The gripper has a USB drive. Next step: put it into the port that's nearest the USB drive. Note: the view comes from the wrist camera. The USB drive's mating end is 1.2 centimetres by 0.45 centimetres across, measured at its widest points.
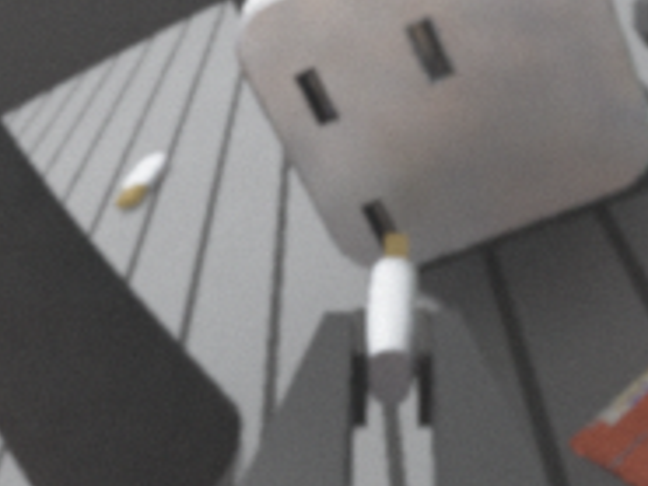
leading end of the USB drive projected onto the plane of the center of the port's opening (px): (396, 231)
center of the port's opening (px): (381, 225)

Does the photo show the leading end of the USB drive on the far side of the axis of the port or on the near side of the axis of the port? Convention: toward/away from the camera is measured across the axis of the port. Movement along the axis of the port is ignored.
far side

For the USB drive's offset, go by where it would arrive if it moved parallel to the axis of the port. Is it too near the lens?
No

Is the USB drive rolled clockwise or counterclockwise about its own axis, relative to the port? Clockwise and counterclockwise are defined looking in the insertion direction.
clockwise

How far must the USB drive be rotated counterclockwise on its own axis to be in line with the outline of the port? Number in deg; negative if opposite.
22.5
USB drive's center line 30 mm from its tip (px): (391, 347)
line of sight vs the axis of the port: 28.8 degrees

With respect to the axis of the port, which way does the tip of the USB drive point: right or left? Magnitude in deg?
right, 2.7 degrees

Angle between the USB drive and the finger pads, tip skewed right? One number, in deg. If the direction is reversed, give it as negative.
2.7
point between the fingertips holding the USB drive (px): (392, 343)
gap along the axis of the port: 0.012 m
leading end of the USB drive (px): (397, 259)
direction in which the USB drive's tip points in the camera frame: [0.10, -0.57, 0.82]
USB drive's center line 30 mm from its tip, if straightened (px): (399, 347)
